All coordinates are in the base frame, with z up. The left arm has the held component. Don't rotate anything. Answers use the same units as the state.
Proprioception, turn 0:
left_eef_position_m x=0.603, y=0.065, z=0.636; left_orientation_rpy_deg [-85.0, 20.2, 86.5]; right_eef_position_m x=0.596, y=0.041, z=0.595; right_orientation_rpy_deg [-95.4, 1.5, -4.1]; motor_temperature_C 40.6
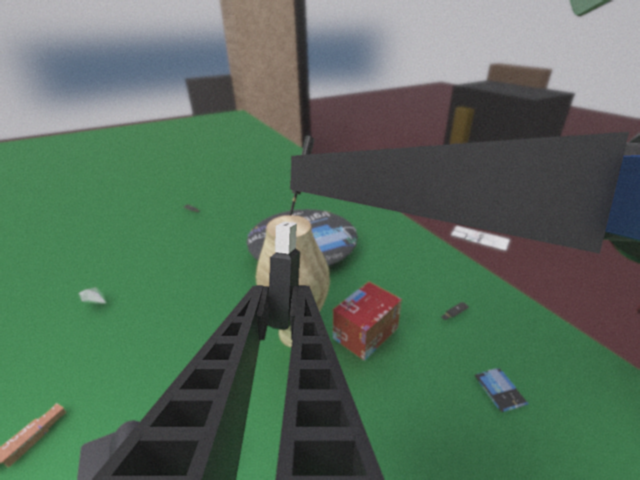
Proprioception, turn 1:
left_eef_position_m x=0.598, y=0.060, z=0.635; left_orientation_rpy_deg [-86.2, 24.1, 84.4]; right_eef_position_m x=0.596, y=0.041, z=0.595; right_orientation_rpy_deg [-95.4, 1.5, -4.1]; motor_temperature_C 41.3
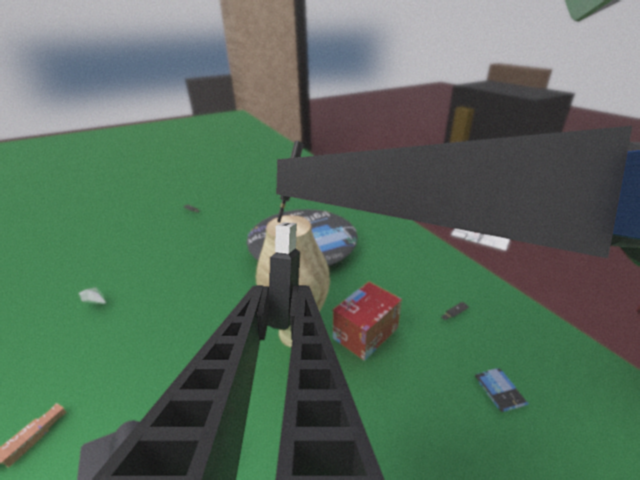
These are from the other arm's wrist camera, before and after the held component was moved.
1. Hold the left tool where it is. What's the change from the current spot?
x=0.000, y=0.000, z=0.000

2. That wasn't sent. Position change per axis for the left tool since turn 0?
x=-0.005, y=-0.005, z=-0.001

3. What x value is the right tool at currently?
0.596 m
